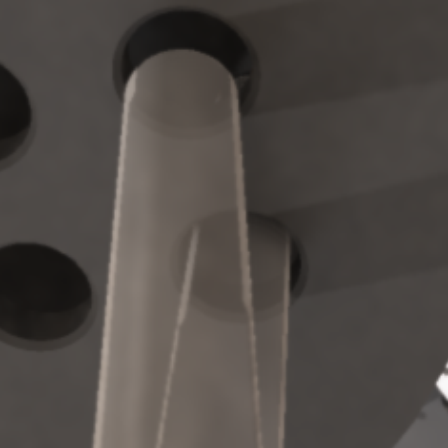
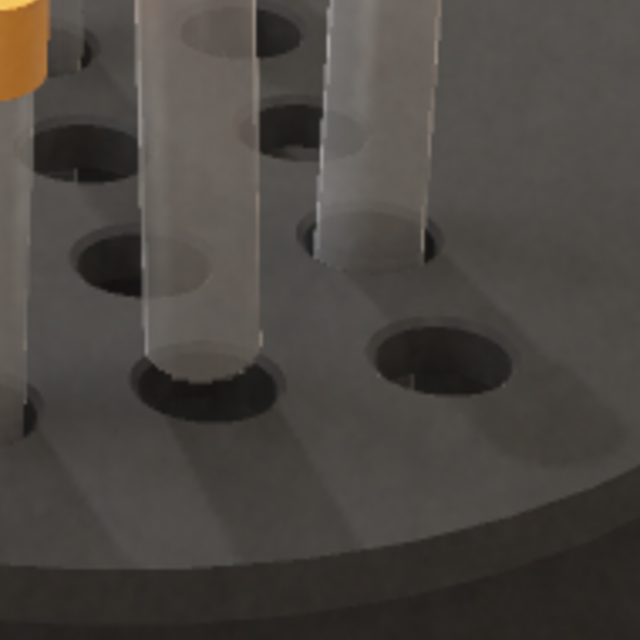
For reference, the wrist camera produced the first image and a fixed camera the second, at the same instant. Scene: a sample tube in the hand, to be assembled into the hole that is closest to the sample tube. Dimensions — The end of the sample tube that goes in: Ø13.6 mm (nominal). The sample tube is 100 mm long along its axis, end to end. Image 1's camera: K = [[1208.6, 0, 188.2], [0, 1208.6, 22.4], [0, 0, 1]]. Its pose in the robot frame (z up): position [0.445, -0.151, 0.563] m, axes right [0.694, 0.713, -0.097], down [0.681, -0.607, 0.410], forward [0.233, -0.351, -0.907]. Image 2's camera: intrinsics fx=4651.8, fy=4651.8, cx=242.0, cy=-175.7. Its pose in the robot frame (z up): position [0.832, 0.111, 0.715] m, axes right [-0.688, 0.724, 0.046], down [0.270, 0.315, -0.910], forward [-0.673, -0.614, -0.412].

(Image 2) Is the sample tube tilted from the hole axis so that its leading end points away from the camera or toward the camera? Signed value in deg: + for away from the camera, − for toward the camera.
6

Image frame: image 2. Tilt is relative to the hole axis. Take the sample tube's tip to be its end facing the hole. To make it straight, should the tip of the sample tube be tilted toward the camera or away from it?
The tip should be tilted 6° toward the camera.

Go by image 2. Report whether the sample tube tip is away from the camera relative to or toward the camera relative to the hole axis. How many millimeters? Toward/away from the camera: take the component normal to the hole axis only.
away, 0.1 mm

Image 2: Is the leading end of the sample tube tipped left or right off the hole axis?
right
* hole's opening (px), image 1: (186,74)
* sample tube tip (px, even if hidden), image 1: (181,94)
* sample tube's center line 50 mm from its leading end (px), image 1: (178,401)
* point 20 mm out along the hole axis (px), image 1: (167,156)
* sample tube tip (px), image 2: (202,352)
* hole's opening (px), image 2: (208,381)
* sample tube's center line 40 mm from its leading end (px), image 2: (196,66)
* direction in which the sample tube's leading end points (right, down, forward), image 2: [0.01, 0.87, 0.50]
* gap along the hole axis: 3.8 mm
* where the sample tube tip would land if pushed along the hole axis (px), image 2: (201,380)
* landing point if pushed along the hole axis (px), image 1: (184,80)

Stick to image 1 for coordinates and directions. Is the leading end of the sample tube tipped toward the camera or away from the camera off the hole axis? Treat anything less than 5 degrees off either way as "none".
none

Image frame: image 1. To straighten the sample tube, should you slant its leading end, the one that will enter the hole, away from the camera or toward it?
away
